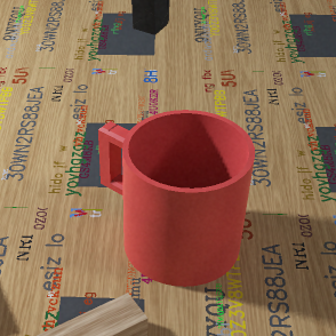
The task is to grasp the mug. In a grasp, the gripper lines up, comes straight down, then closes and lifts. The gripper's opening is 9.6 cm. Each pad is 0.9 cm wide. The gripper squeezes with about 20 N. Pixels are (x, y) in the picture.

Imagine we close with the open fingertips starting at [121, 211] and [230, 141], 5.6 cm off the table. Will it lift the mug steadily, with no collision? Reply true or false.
true
